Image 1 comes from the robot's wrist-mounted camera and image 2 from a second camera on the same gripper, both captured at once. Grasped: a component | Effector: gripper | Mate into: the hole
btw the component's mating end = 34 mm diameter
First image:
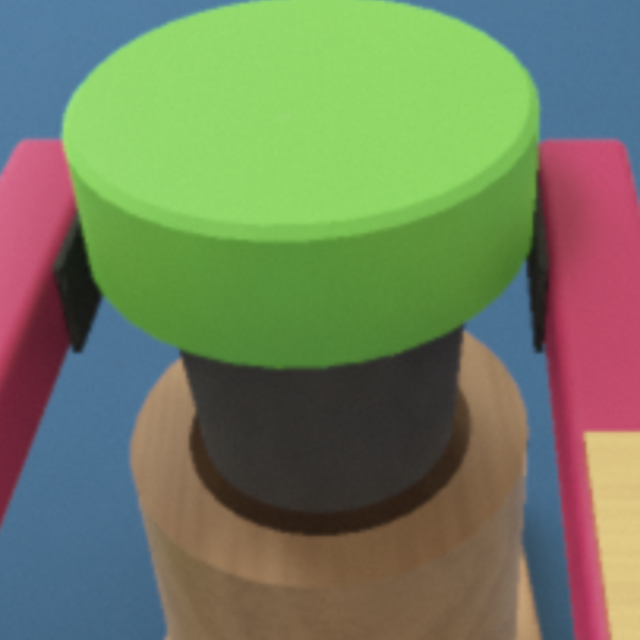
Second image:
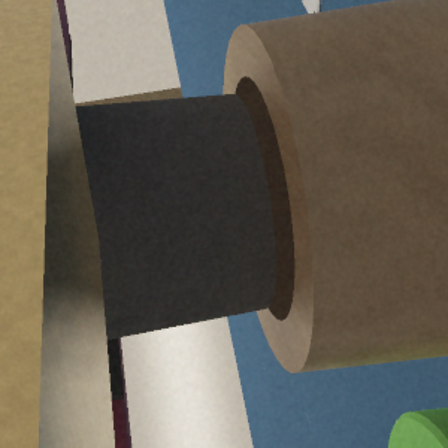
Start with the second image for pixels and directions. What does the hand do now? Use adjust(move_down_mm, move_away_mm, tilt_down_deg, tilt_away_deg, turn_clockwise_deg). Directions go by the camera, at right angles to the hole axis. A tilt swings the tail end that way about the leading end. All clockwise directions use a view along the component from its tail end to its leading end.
adjust(-0.2, 0.0, 0, 0, 0)
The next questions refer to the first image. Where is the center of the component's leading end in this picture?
(329, 415)
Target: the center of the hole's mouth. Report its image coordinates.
(331, 424)
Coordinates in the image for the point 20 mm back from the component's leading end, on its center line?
(319, 288)
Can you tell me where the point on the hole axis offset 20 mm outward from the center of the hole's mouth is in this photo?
(321, 299)
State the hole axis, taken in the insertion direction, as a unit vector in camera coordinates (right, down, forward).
[0.00, 0.81, 0.59]
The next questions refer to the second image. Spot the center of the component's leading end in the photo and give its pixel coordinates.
(246, 200)
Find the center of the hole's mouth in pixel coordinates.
(258, 198)
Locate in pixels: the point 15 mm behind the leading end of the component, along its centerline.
(142, 215)
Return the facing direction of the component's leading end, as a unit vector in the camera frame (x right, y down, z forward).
[0.99, -0.14, -0.10]
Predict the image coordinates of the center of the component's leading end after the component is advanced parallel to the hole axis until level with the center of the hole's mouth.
(258, 199)
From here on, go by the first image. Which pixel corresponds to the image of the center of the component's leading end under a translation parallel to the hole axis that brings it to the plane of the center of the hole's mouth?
(330, 425)
